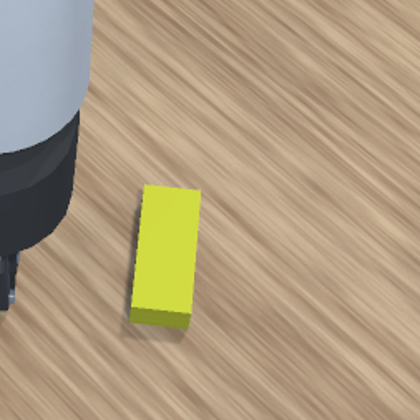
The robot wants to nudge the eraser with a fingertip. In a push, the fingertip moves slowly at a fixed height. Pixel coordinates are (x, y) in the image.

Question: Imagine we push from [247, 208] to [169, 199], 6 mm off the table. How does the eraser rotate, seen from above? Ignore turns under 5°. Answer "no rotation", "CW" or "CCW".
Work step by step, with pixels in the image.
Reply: In the image, it goes mostly left.
The center of mass is at [165, 255].
The push's line passes above the center of mass.
Pushing left, above the center of mass, turns it counterclockwise.
Answer: CCW
